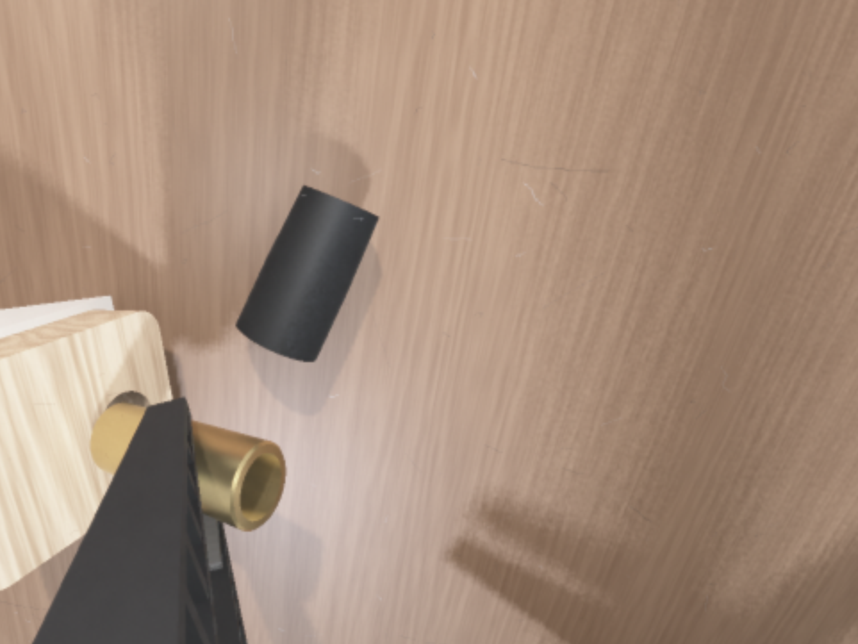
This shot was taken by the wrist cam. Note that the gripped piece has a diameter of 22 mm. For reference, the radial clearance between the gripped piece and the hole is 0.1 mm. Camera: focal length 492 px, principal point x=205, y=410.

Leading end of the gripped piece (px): x=120, y=438
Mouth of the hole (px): x=128, y=426
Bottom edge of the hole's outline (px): x=118, y=460
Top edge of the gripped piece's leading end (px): x=131, y=403
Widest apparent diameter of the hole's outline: 71 px
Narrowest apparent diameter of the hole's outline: 52 px
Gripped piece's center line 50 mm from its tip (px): x=253, y=484
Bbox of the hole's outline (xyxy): [100, 390, 153, 460]
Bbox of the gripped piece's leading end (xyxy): [90, 402, 147, 473]
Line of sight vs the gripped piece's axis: 41 degrees
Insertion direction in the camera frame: [-0.76, -0.15, 0.63]
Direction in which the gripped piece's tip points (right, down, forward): [-0.74, -0.18, 0.64]
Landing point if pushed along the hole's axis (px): x=114, y=436
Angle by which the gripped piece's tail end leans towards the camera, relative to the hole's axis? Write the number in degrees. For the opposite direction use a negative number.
1
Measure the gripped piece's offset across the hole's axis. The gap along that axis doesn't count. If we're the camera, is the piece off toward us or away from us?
toward us
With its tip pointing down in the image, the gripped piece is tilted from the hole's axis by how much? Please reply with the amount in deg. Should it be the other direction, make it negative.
-2
